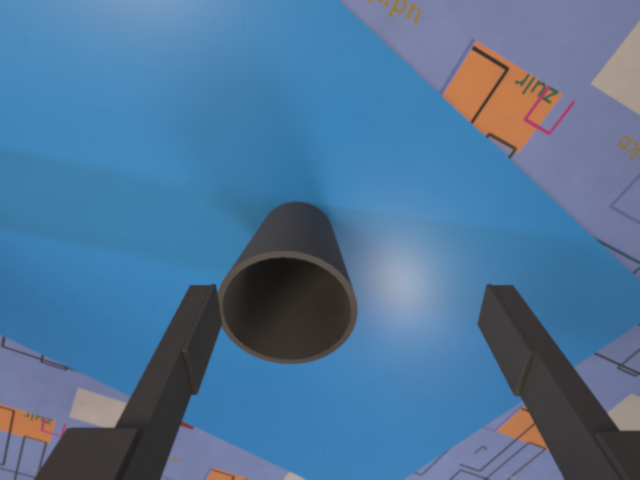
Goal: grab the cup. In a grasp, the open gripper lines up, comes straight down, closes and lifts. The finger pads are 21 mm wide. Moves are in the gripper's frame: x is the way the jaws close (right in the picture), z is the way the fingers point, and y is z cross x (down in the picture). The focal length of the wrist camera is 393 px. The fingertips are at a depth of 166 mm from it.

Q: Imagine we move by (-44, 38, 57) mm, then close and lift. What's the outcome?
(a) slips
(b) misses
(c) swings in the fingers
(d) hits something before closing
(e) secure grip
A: e
